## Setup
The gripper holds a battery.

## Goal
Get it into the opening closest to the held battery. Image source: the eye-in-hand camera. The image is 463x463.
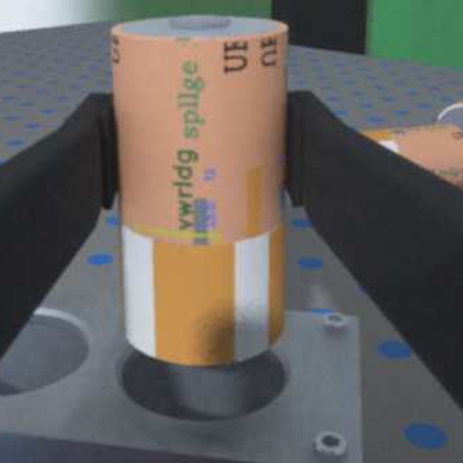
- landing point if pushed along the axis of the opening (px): (203, 373)
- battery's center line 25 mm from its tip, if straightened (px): (202, 207)

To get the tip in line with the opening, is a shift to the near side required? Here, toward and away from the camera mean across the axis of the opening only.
no

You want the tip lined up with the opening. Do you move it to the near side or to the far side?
far side
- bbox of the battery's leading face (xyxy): [123, 286, 284, 367]
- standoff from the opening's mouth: 11.6 mm
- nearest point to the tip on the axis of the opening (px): (202, 316)
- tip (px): (203, 322)
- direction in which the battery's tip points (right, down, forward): [0.02, 0.97, 0.23]
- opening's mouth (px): (203, 366)

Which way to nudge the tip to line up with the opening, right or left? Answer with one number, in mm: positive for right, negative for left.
-0.1

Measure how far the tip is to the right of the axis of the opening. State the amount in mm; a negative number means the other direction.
0.1
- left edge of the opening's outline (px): (121, 366)
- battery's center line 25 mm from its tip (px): (201, 207)
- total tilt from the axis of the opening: 0°
